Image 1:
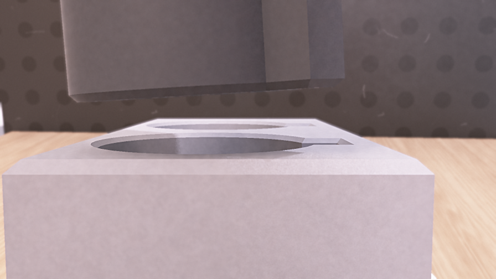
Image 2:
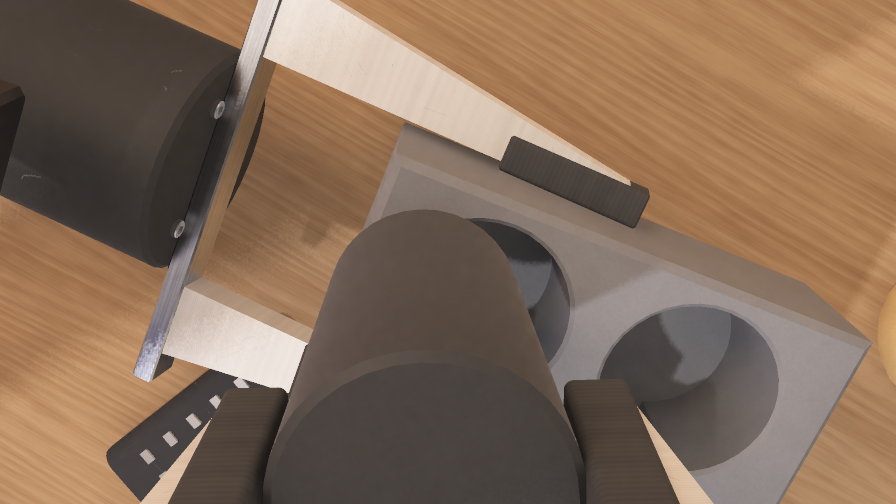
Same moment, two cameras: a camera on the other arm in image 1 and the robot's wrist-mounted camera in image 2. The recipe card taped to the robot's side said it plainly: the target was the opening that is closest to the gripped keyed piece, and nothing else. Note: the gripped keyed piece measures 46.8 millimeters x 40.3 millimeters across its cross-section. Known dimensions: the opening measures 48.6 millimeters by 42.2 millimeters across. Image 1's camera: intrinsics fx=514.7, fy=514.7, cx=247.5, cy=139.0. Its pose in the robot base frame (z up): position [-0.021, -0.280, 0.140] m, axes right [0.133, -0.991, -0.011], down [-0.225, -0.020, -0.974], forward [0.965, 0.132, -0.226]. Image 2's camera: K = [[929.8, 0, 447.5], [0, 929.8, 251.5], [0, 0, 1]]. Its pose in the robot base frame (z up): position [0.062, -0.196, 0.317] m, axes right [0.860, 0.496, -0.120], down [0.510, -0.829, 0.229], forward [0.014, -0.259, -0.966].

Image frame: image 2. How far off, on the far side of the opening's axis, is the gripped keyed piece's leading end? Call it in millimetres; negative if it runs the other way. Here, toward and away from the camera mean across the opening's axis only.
-6.3
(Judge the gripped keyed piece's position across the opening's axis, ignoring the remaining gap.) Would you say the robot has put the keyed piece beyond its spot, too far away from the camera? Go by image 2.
No
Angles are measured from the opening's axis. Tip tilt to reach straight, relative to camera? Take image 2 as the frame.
3° toward the camera.
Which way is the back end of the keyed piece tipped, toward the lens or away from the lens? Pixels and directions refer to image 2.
Toward the lens
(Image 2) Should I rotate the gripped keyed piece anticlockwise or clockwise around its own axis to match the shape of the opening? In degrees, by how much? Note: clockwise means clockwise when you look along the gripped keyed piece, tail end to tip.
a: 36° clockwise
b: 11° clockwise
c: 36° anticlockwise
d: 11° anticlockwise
c
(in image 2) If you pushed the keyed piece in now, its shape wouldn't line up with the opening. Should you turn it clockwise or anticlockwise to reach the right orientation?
Turn it anticlockwise.
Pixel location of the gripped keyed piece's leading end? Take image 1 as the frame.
(191, 95)
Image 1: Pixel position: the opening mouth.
(205, 141)
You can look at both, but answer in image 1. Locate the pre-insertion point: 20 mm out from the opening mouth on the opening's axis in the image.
(204, 40)
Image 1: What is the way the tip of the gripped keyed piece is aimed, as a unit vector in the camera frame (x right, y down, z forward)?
[0.06, 0.99, 0.09]
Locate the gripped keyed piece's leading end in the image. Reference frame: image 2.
(423, 300)
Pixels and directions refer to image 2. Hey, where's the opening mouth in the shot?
(477, 312)
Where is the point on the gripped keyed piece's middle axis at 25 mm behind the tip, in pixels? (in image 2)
(424, 338)
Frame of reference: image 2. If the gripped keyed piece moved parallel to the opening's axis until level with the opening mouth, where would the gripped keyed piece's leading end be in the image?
(424, 286)
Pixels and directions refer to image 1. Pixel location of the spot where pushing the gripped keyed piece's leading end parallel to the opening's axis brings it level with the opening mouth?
(191, 148)
